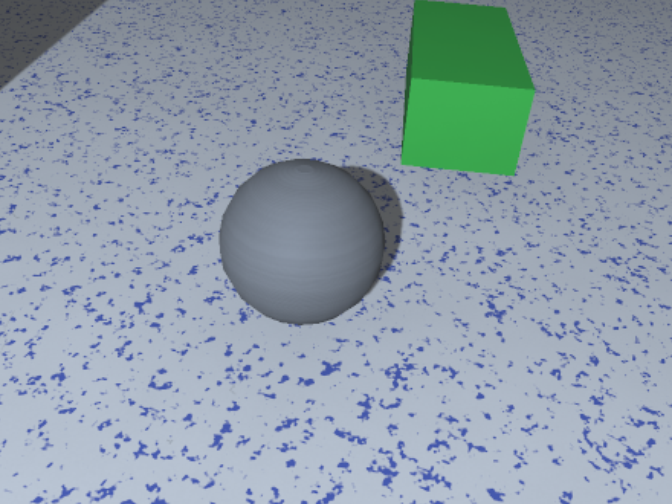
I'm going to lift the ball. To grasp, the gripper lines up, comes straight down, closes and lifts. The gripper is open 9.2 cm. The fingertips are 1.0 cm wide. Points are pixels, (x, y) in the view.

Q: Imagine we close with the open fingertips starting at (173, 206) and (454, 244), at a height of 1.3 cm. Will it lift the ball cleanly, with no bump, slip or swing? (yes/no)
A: no
